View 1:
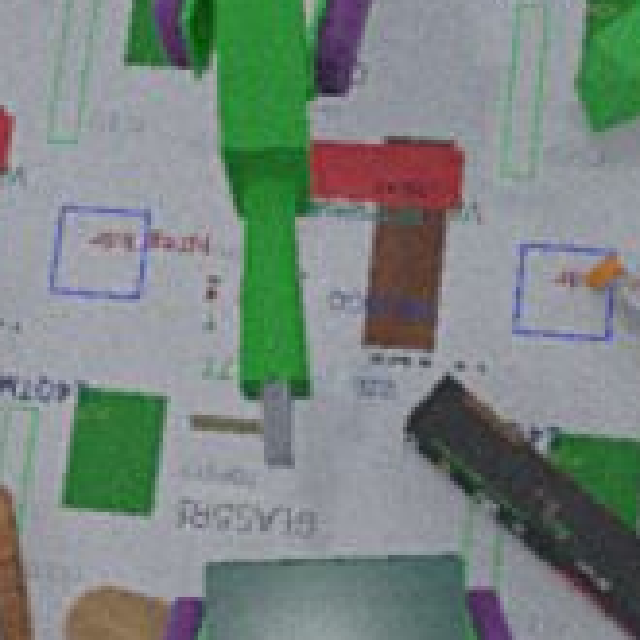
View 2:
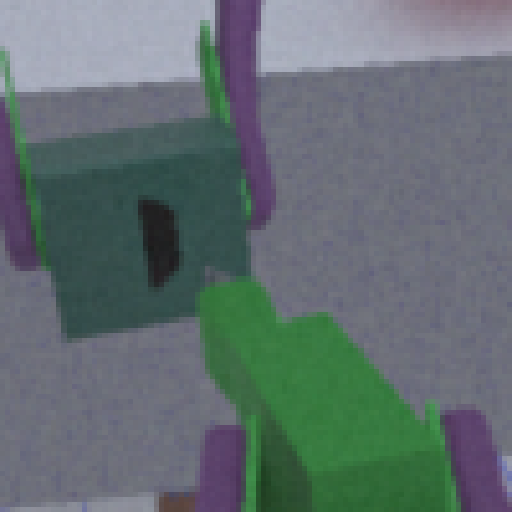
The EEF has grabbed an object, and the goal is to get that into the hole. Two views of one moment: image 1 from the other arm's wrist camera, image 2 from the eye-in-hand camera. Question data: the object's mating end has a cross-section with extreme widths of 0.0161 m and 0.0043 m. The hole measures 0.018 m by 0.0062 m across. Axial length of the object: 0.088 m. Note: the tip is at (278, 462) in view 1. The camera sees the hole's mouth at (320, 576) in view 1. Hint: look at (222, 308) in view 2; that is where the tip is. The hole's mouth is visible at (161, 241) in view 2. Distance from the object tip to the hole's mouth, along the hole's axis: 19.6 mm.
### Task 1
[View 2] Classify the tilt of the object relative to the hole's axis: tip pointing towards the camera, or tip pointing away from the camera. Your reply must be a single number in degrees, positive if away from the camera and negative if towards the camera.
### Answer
8

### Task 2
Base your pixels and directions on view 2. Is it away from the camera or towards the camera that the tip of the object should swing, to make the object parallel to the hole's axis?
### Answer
Towards

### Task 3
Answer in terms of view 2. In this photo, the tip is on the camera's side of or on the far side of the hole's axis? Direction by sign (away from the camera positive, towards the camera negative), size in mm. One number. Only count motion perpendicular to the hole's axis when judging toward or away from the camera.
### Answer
6

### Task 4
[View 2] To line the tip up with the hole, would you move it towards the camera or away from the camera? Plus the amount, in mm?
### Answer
Towards, 6 mm

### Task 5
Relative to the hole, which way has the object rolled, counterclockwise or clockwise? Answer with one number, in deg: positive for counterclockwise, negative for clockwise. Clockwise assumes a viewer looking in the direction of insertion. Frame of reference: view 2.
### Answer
0

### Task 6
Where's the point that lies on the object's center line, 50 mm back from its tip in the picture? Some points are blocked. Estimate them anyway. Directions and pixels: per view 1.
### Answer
(269, 161)

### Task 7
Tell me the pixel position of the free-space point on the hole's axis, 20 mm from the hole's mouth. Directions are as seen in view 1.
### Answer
(316, 450)

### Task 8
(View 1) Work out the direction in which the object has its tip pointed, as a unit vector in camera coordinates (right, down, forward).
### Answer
[0.04, 1.00, -0.06]

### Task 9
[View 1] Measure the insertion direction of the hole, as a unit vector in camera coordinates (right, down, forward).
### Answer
[0.03, 0.98, -0.21]

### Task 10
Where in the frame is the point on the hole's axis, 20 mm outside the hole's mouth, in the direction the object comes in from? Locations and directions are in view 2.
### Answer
(181, 290)

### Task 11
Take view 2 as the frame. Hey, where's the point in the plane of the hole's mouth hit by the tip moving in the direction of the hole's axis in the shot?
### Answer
(199, 260)

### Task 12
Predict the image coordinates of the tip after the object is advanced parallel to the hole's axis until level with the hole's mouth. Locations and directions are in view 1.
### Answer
(281, 582)

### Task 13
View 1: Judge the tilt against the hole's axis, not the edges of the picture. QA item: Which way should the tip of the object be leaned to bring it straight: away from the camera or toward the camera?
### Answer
The tip should be leaned 8° toward the camera.

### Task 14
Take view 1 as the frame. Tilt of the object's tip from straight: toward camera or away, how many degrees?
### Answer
Away, 8°
